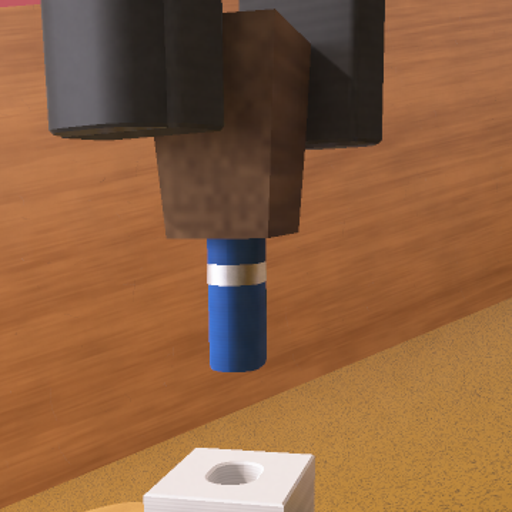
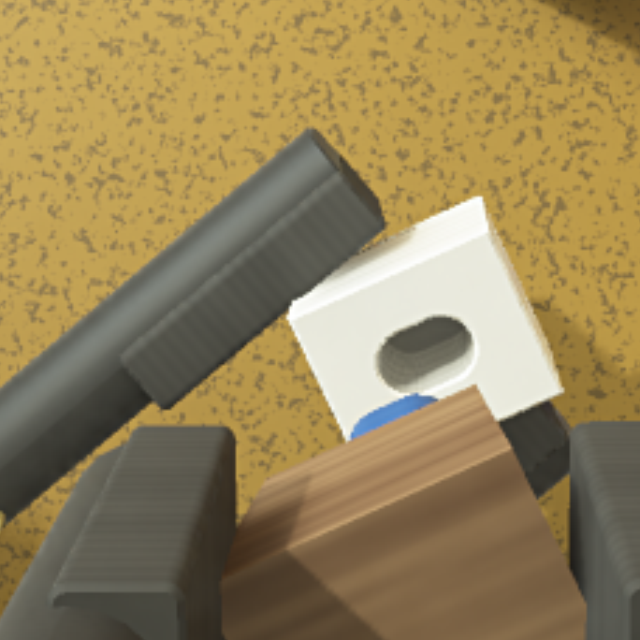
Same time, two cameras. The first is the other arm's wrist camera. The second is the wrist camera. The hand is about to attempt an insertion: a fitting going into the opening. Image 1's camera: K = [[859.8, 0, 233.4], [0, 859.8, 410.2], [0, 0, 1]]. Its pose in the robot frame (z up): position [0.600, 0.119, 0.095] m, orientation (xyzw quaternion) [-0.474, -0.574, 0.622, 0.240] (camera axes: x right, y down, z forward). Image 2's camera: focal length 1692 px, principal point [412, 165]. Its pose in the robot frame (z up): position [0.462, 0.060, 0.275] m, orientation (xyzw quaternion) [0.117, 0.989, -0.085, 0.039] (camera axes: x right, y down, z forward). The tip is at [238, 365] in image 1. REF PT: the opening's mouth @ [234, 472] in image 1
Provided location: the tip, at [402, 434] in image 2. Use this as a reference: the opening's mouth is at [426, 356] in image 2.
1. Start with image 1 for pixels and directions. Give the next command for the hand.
Shift the fitting 1 mm left and 4 mm away from the camera. Then guide it straight in.
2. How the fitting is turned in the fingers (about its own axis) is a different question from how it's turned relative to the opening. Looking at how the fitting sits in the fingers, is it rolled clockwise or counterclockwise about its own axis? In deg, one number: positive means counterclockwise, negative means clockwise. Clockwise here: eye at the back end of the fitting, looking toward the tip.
25
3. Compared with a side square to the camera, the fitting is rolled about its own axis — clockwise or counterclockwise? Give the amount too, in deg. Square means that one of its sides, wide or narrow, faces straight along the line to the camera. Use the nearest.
Clockwise, 15°
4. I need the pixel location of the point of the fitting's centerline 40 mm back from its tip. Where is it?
[234, 96]
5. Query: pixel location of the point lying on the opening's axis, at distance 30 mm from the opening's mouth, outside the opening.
[231, 293]
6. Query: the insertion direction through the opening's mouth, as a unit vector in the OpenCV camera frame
[0.02, 0.97, 0.24]
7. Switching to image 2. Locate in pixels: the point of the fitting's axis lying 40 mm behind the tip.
[402, 575]
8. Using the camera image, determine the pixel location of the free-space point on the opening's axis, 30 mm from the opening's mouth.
[428, 433]
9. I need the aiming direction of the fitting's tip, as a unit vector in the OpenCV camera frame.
[-0.01, -0.15, 0.99]
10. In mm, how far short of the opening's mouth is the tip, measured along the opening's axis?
19 mm
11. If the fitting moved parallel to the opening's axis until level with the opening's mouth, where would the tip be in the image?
[402, 385]
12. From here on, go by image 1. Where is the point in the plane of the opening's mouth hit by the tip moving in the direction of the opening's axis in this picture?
[240, 481]
